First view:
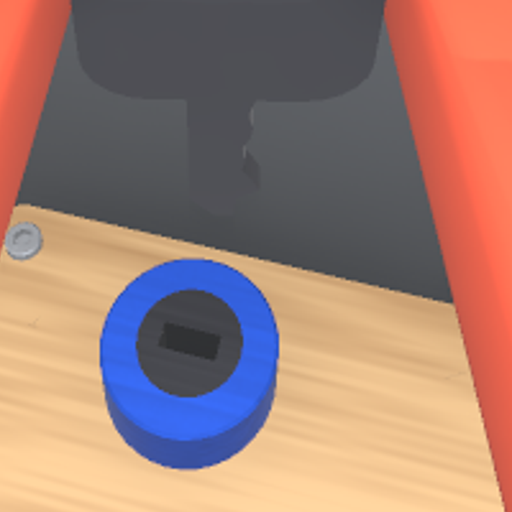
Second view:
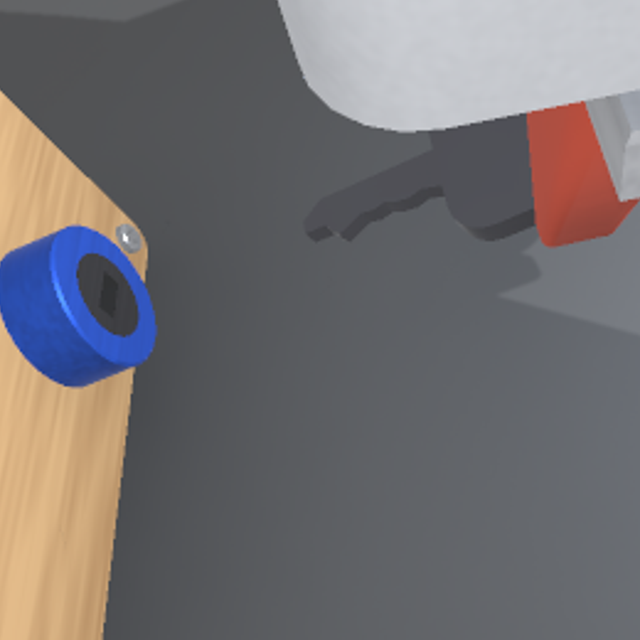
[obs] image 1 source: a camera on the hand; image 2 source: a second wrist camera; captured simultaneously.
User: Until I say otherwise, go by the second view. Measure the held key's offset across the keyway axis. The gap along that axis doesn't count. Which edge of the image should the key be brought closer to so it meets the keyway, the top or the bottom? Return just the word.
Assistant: top
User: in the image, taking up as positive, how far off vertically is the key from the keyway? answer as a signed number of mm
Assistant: -2.5 mm
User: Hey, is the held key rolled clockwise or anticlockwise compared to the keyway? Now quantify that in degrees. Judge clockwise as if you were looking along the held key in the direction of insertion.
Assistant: 13° anticlockwise
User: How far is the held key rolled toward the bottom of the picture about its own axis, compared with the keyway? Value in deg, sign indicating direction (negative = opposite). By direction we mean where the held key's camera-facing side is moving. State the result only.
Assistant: +13
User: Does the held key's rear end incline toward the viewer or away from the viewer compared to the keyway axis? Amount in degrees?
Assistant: 2° toward
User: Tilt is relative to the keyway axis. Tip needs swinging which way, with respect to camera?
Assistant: Toward the camera.
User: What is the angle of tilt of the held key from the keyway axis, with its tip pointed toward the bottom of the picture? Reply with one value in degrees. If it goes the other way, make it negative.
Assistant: +1
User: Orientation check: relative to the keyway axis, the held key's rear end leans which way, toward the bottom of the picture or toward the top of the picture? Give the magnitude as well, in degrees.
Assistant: 1° up
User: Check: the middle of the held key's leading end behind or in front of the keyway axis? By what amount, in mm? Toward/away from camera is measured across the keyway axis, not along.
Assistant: 3.1 mm in front
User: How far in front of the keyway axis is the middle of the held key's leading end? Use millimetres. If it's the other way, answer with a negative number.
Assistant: +3.1
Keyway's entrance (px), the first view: (189, 341)
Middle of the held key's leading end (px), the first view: (224, 202)
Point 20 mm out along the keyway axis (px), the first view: (186, 254)
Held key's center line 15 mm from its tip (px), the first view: (225, 115)
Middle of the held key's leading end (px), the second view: (309, 232)
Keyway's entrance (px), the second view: (108, 294)
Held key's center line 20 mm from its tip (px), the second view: (443, 173)
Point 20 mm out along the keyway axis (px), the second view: (234, 242)
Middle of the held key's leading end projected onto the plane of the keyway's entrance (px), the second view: (106, 315)
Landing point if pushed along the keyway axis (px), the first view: (222, 348)
